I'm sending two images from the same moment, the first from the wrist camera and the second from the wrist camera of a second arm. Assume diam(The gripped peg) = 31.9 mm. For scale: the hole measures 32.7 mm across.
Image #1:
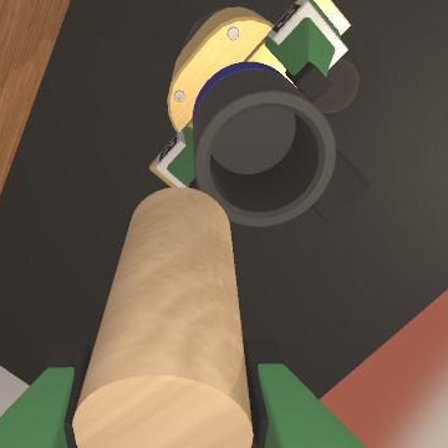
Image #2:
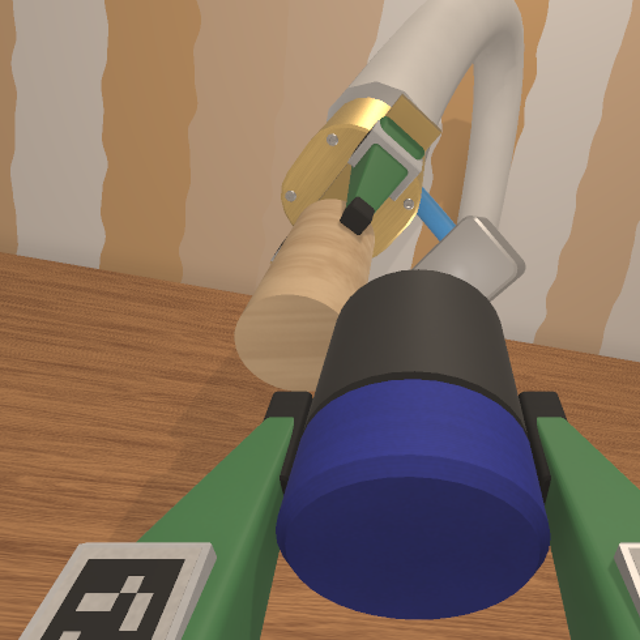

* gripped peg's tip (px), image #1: (179, 233)
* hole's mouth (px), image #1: (264, 164)
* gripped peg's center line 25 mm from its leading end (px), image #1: (175, 279)
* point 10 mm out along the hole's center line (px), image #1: (269, 177)
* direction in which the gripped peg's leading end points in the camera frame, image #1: [0.03, -0.55, 0.83]
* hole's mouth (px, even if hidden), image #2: (418, 343)
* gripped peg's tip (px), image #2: (295, 346)
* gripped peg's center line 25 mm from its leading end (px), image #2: (312, 298)
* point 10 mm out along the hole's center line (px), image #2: (419, 321)
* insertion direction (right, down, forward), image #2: [-0.02, 0.54, -0.84]
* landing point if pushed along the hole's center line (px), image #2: (291, 356)
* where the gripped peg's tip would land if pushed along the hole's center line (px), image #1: (180, 227)
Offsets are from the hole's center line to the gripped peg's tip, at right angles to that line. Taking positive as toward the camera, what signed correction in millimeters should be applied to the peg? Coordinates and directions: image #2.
+12.4 mm
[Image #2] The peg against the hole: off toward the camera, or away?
away
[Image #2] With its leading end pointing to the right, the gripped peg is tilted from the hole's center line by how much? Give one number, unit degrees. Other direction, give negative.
1
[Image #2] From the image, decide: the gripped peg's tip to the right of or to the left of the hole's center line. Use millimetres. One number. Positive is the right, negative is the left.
-30.6
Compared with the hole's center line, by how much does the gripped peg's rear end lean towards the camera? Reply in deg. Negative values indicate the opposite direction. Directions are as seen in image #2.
-1
